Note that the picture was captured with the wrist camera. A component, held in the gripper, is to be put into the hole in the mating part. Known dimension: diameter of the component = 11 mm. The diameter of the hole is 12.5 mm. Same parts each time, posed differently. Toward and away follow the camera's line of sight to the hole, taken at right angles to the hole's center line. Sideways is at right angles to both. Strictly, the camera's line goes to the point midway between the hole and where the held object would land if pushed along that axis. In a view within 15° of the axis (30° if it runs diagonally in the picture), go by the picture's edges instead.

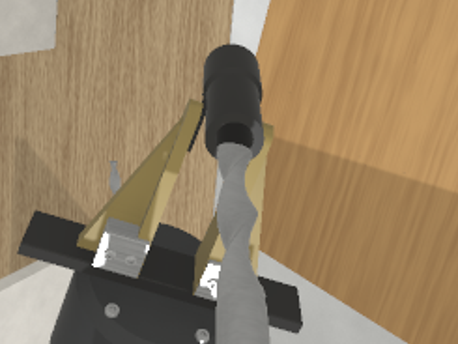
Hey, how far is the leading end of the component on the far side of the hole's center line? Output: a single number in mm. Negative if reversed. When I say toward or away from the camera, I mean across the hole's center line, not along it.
0
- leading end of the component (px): (234, 150)

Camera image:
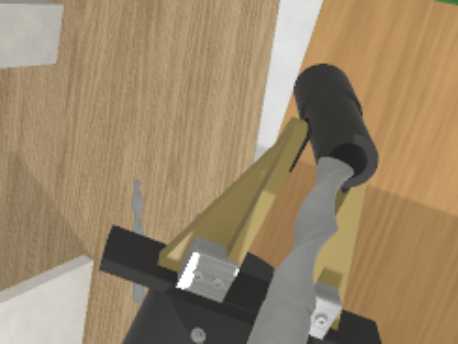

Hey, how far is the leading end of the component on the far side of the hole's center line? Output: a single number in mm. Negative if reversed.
-2
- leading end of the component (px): (336, 166)

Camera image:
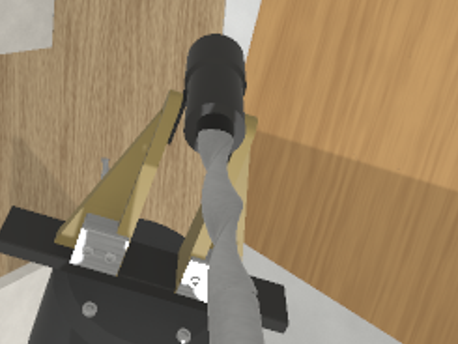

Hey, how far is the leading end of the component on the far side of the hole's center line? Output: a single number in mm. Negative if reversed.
2
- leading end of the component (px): (215, 136)

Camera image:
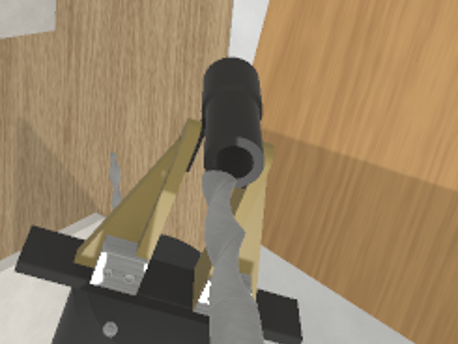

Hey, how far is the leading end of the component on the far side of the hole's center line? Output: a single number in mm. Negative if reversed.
5
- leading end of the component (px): (218, 178)

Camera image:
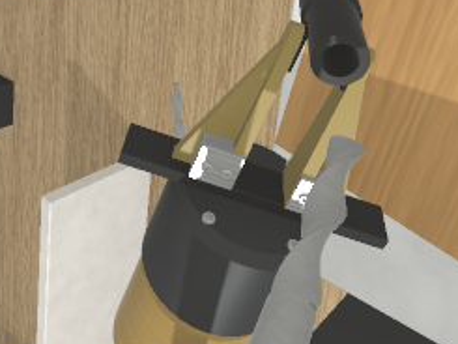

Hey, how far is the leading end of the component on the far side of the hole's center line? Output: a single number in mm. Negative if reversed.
15
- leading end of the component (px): (347, 144)

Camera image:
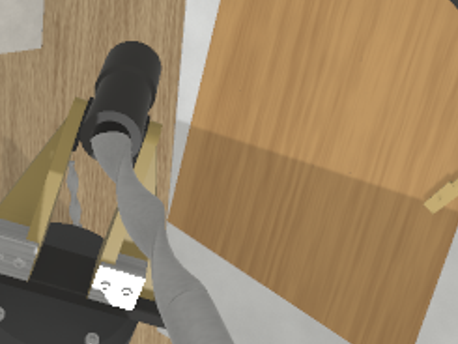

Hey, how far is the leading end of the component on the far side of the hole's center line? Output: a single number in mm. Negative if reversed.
-6
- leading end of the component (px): (109, 138)
